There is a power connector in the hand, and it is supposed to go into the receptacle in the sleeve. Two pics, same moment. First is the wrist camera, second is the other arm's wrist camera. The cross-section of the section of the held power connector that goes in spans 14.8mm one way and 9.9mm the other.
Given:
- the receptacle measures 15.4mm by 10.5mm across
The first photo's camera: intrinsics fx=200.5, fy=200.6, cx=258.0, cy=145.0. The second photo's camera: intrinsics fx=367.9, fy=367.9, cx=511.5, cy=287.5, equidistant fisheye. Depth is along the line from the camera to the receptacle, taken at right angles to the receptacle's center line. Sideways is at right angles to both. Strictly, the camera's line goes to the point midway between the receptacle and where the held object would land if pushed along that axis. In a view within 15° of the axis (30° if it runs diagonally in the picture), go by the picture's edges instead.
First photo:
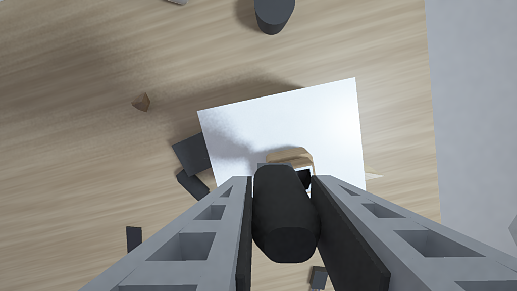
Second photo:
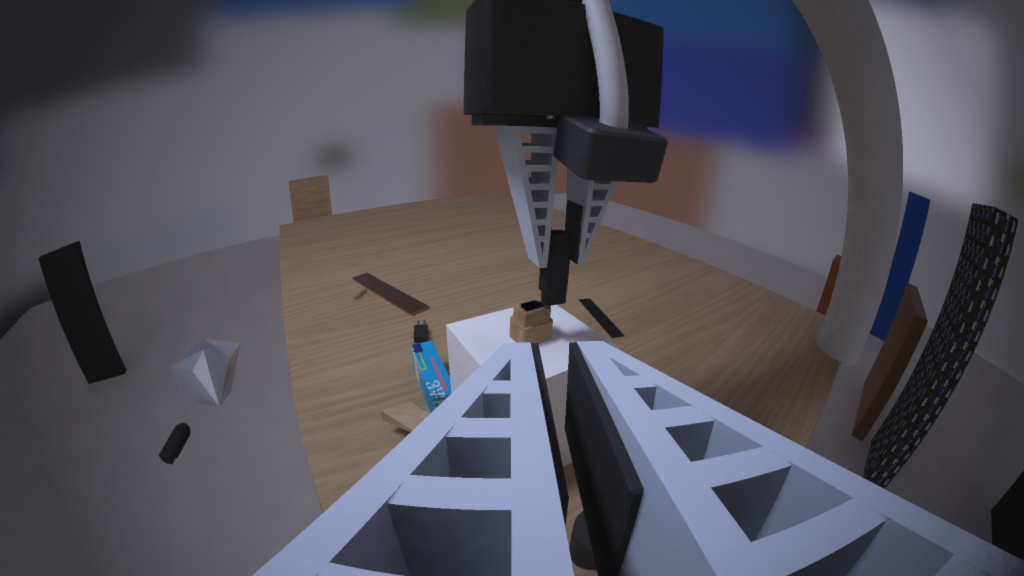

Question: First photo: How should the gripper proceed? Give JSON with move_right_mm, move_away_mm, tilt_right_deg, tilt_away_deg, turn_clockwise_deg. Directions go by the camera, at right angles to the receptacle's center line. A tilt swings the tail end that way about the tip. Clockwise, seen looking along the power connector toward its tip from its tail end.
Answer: {"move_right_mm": 8.2, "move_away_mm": 9.2, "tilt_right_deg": 0, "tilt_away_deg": 0, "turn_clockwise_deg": -11}
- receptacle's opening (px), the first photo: (295,181)
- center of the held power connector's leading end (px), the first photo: (273,173)
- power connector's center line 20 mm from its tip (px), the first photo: (278,193)
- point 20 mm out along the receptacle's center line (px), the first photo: (305,202)
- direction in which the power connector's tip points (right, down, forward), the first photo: [-0.01, -0.22, 0.98]
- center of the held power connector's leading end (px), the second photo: (551,301)
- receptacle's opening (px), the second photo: (532,305)
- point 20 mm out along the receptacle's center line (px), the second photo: (534,276)
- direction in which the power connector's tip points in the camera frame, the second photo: [-0.03, 0.90, 0.43]
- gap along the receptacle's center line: 3.9 mm
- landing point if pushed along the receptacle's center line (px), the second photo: (551,307)
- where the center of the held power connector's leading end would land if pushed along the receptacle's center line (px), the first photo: (272,170)
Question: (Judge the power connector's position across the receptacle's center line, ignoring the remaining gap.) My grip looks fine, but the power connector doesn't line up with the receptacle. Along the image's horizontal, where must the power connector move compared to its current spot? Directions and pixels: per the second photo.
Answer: To the left of it.
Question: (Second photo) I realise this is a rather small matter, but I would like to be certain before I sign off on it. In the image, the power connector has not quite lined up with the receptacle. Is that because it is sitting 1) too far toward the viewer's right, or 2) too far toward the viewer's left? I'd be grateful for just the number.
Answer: 1
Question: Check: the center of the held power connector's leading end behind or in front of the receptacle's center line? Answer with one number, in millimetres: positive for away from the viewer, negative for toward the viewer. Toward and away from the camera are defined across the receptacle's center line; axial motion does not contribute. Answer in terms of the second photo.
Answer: -0.6
